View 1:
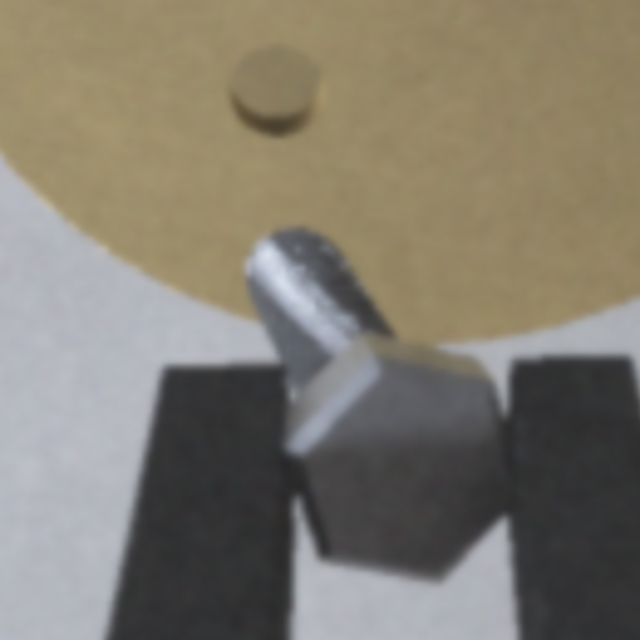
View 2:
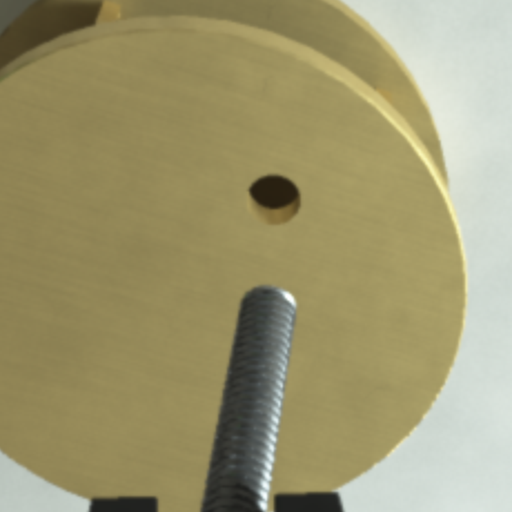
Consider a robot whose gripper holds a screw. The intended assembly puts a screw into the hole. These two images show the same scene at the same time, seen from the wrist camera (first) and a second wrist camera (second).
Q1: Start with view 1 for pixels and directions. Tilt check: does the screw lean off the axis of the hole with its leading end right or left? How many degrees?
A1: Left, 6°

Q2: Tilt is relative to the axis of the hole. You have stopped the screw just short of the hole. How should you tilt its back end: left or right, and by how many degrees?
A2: Left, 6°
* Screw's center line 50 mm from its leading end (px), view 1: (404, 466)
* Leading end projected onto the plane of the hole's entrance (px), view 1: (280, 117)
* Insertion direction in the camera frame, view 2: [0.01, -0.66, 0.75]

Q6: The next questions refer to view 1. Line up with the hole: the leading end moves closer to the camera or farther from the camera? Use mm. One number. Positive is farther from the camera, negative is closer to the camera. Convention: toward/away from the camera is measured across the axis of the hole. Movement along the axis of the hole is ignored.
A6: -2.6

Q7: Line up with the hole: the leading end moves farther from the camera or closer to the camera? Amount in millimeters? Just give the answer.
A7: Closer, 2.6 mm
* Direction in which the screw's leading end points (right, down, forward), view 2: [0.11, -0.78, 0.62]
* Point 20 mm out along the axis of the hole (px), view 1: (284, 168)
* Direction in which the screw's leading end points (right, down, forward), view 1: [-0.22, -0.26, 0.94]
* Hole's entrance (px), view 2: (273, 200)

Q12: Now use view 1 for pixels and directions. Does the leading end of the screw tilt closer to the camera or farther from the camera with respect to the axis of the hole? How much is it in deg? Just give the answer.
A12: Farther, 10°
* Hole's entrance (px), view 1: (277, 91)
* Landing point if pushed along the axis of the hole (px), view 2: (273, 185)
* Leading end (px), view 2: (268, 305)
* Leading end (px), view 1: (294, 274)
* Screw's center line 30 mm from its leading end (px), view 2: (240, 470)

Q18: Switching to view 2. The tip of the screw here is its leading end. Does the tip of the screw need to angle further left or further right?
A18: Further left

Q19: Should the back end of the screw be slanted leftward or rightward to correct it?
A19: It should be slanted rightward.
